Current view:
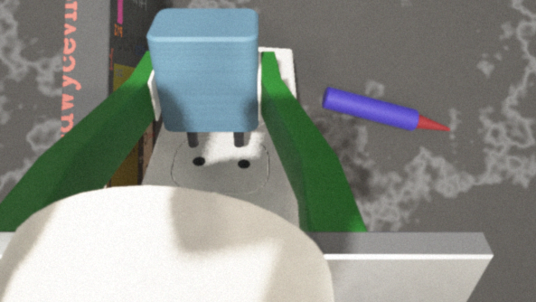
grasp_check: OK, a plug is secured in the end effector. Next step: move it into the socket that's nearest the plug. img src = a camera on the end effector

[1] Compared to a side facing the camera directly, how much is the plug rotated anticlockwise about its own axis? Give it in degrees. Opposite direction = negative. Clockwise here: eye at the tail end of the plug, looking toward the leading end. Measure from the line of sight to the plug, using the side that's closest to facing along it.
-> -10

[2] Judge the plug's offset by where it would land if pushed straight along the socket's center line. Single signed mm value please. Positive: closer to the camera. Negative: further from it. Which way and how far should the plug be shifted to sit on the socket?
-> 2.7

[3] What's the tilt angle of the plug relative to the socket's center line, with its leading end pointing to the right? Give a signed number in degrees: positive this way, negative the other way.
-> 4

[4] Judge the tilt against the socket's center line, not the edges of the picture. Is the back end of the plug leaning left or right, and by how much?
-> Left, 4°

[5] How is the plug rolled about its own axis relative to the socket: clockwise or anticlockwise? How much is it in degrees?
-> Anticlockwise, 1°

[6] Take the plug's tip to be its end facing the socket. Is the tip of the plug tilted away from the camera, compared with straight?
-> Yes
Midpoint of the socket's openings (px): (221, 162)
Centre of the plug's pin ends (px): (216, 144)
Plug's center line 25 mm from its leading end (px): (212, 99)
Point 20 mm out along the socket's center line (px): (222, 126)
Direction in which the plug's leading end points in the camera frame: [0.00, 0.83, 0.56]

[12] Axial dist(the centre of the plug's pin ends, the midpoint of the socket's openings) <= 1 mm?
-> No
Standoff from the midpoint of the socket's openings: 0.76 cm
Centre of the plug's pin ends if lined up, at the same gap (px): (221, 149)
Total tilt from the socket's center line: 5°
